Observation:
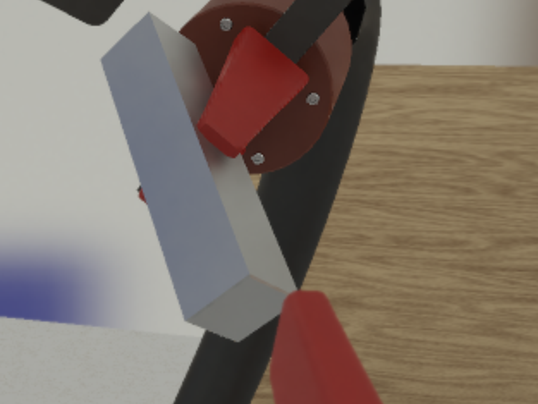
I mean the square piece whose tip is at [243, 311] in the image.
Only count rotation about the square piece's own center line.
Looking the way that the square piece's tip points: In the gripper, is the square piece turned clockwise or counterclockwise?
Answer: counterclockwise

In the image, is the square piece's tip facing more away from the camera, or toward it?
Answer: toward

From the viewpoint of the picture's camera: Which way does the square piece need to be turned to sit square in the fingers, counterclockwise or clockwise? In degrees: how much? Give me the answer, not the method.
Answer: counterclockwise, 10 degrees
